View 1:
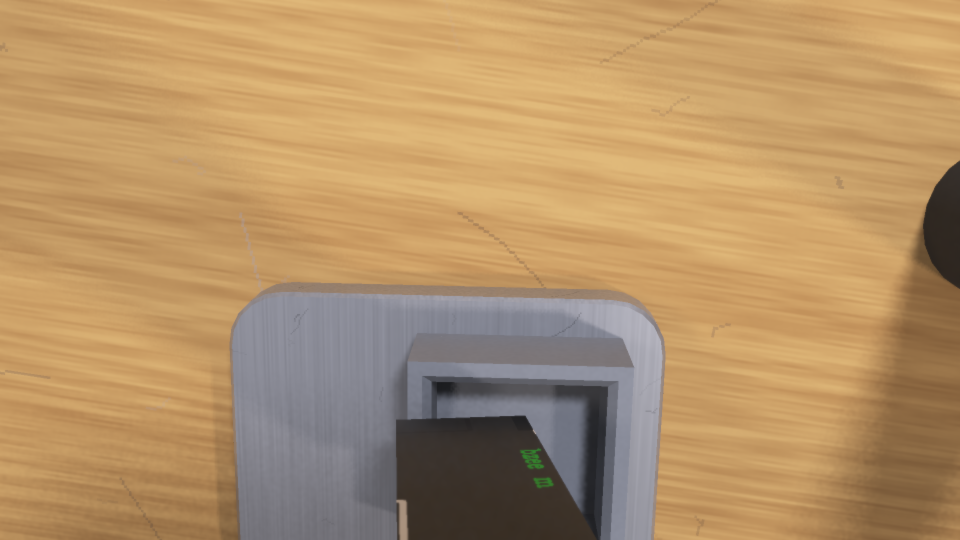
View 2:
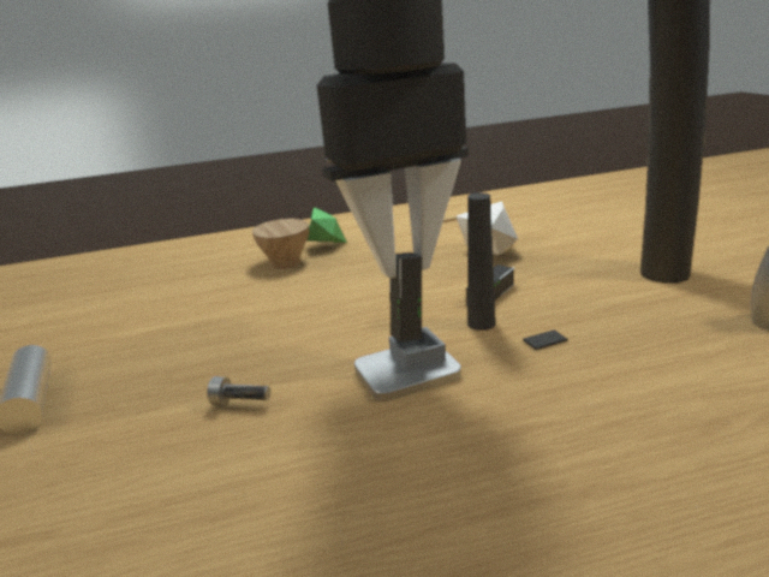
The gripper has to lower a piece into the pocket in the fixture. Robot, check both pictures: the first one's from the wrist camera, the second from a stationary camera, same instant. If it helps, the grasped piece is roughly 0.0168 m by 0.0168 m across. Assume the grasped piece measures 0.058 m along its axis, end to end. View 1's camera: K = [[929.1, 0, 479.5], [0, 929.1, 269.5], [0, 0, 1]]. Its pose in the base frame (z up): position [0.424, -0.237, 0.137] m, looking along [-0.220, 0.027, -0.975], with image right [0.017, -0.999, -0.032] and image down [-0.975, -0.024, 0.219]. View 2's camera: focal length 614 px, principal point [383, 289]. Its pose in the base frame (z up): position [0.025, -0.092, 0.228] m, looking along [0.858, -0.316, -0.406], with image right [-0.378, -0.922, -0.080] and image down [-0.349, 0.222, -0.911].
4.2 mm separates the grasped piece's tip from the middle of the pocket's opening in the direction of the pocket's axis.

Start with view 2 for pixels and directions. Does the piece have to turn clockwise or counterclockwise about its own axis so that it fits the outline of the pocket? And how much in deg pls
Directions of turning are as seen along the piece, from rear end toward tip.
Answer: clockwise, 1°

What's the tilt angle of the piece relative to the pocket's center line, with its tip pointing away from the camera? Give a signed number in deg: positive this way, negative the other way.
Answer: -10

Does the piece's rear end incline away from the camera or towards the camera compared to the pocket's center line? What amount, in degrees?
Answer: away, 10°

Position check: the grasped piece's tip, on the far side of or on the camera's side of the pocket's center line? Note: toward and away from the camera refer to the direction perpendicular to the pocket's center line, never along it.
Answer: camera's side

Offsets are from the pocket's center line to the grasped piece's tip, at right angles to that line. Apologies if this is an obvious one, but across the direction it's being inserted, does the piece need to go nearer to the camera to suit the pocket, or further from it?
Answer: further

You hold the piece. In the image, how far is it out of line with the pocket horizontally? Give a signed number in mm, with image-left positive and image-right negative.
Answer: +6.9 mm

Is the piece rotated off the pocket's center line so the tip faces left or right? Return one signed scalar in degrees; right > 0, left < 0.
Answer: -3

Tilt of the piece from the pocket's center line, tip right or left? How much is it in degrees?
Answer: left, 3°
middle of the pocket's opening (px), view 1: [517, 469]
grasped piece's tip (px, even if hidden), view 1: [461, 479]
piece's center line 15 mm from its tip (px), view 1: [470, 520]
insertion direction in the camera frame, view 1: [0.03, -0.22, 0.98]
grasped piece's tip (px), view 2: [406, 337]
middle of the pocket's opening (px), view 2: [416, 340]
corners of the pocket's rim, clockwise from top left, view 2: [394, 337], [424, 329], [439, 343], [407, 352]
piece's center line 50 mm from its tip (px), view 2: [405, 266]
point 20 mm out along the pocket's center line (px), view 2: [414, 314]
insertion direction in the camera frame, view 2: [0.08, 0.91, 0.41]
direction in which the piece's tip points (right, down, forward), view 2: [0.02, 0.97, 0.25]
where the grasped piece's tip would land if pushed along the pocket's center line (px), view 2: [406, 342]
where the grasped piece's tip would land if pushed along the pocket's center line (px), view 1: [463, 465]
